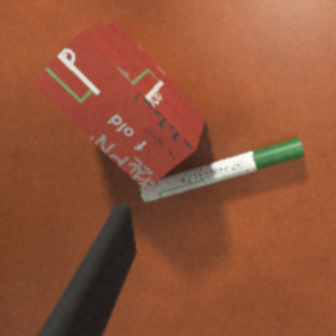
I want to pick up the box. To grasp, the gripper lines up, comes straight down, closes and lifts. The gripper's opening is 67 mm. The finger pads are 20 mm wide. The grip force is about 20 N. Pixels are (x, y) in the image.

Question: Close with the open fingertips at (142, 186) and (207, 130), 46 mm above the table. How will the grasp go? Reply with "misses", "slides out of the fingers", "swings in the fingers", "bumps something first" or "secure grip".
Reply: secure grip
